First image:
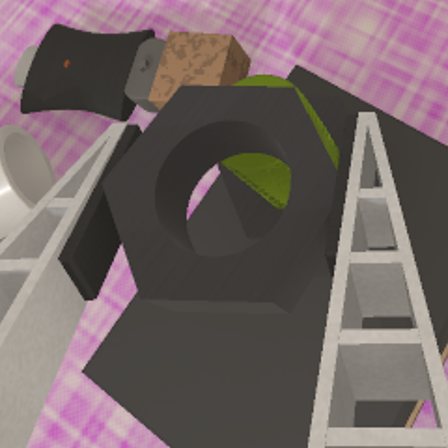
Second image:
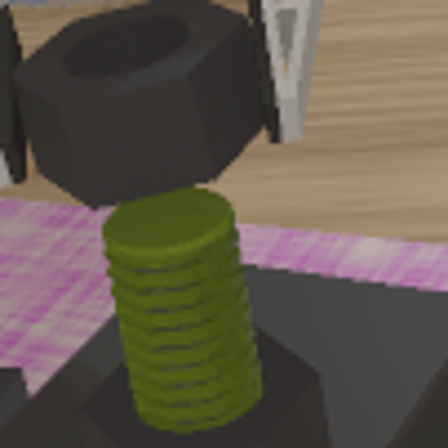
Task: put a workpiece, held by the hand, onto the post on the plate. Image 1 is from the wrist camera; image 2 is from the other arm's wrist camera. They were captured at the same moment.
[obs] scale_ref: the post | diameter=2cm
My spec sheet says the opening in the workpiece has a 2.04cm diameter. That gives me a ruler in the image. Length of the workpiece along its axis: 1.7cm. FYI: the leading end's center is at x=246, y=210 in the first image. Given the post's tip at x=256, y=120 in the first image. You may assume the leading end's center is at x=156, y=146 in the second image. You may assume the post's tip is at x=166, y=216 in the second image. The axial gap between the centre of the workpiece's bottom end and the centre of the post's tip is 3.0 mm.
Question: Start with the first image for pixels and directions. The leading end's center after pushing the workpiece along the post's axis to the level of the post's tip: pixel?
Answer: x=251, y=214
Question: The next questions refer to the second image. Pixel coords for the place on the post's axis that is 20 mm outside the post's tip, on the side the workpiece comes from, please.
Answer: x=143, y=89
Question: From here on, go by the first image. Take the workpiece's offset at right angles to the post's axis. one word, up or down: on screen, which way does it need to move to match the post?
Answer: up
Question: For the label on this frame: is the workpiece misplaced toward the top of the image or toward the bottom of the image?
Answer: Bottom
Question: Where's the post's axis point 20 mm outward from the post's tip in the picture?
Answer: x=220, y=79
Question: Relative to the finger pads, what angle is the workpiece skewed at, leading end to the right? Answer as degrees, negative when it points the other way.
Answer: -6
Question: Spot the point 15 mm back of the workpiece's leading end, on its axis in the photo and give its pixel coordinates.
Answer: x=226, y=188
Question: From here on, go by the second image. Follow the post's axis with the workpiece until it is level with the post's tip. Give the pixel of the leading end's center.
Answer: x=160, y=164
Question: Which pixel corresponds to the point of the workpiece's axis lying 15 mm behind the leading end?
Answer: x=129, y=58
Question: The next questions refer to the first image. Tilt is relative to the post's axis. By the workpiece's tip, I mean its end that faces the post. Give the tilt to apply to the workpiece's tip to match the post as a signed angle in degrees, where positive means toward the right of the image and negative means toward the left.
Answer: +6°
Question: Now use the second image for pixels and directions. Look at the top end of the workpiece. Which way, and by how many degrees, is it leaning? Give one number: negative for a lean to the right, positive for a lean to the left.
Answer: +6°
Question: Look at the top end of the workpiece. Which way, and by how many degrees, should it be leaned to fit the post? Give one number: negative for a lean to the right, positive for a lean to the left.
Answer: -6°
